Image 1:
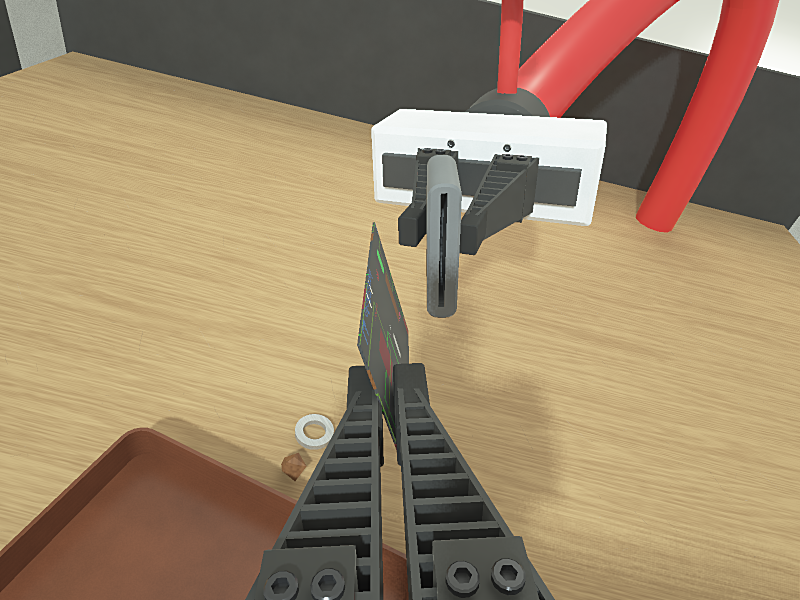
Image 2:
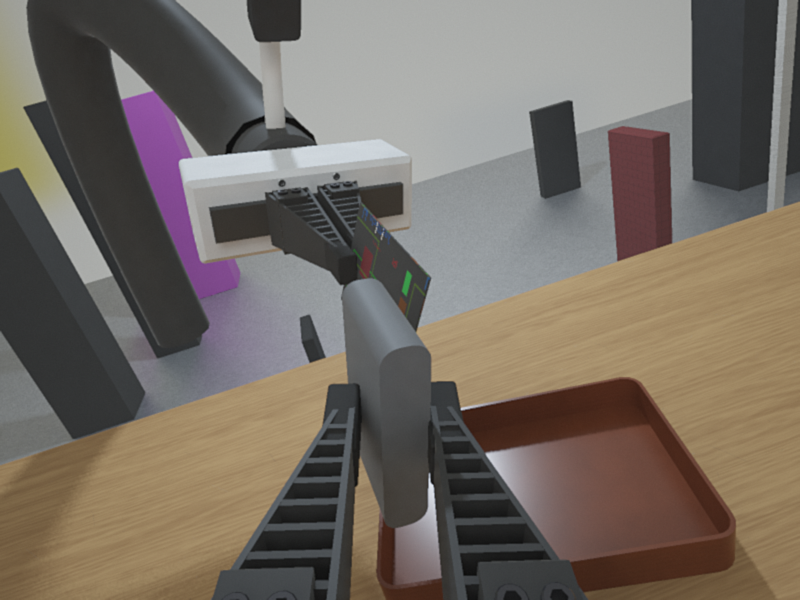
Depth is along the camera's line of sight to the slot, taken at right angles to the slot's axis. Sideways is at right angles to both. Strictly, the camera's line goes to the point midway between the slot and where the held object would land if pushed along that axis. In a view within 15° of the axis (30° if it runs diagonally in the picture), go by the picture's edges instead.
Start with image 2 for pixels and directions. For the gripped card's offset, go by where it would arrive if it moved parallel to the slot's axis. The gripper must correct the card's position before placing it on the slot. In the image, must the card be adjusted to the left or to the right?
To the left
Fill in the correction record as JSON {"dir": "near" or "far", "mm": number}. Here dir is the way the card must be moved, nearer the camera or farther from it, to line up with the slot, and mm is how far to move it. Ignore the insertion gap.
{"dir": "near", "mm": 13.8}
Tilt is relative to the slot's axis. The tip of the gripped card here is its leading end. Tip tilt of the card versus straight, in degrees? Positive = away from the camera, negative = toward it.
+2.2°
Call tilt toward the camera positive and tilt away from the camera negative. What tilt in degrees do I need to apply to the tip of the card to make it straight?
+2.2°
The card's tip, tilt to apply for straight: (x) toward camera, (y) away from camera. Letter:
x
